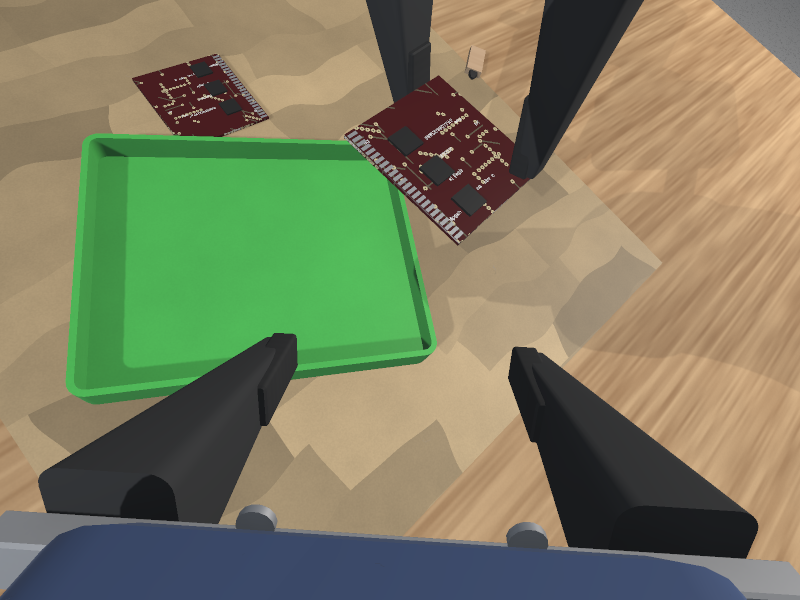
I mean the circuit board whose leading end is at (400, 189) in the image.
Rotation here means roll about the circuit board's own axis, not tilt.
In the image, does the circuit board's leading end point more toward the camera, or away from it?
toward

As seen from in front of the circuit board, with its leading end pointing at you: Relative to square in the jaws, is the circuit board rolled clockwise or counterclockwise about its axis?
clockwise

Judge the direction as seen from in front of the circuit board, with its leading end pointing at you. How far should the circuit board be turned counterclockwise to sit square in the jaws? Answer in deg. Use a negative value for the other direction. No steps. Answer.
20

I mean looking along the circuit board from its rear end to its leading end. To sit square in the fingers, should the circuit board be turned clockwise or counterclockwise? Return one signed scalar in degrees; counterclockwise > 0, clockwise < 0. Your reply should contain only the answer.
-20
